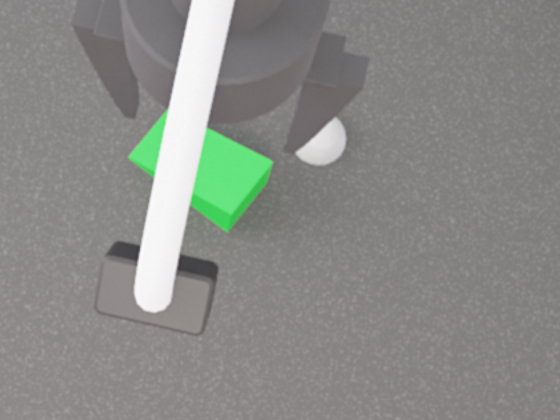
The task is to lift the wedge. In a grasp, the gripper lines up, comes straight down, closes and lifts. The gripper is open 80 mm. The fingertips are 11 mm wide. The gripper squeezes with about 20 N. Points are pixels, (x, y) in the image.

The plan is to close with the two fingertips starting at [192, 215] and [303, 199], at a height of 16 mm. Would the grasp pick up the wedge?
No
